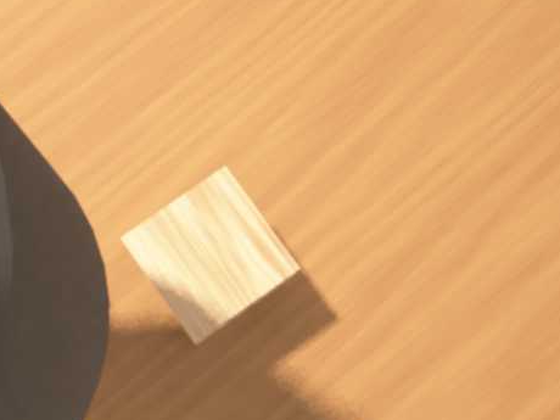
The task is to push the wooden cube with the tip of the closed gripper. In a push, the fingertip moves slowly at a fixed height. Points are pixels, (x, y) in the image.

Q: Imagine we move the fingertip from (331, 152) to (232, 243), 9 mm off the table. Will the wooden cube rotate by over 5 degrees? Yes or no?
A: No
